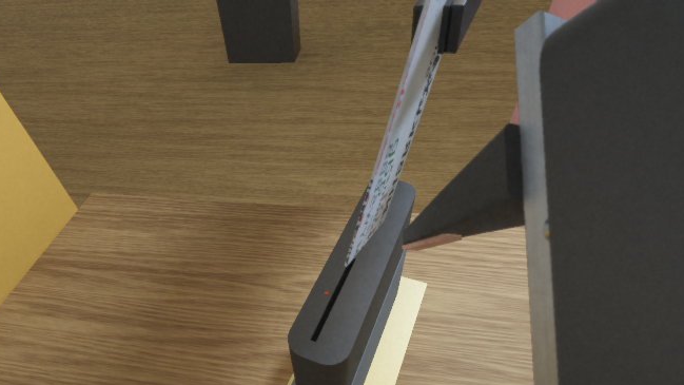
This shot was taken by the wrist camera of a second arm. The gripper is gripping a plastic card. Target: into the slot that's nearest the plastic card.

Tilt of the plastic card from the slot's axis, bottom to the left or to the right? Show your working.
Bottom at (367, 240)
50 mm back along its center line: (411, 106)
If it were straight, that would be at (378, 120)
The difference has a component of 36.4 px to the right
At about 3.27 px/mm, that's 36.4 / 3.27 = 11.1 mm
Its upper end leans asin(11.1 / 50) = 13° that way, so its bottom points to the left
Final answer: left

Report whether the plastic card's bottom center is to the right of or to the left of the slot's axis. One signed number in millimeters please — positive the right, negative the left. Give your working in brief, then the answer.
Bottom at (367, 240), slot at (334, 296)
Gap along the axis ≈ 44.4 mm
Pushed straight in, it lands at (360, 304)
Its miss has a component of 26.5 px to the right
Scale that way ≈ 2.03 px/mm
Offset = 26.5 / 2.03 = 13.1 mm
Final answer: 13.1

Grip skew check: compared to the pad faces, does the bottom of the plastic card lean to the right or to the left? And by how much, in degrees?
left, 9°

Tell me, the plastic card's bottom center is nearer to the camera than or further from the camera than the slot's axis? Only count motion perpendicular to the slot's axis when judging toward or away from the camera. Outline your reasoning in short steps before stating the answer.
Bottom at (367, 240), slot at (334, 296)
Gap along the axis ≈ 44.4 mm
Pushed straight in, it lands at (360, 304)
Its miss has a component of 7.4 px nearer to the camera
Scale that way ≈ 1.62 px/mm
Offset = 7.4 / 1.62 = 4.6 mm
Final answer: nearer

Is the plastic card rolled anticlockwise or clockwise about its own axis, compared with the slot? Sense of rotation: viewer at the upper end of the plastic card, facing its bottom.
clockwise

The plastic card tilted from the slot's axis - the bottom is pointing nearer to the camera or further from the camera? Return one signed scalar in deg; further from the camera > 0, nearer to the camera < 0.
-19

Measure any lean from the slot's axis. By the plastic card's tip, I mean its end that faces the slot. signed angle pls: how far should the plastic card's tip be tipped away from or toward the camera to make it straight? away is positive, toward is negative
+19°

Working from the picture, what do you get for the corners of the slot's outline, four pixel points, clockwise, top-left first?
(351, 257), (355, 258), (315, 341), (310, 339)

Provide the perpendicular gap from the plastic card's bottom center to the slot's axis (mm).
13.8 mm
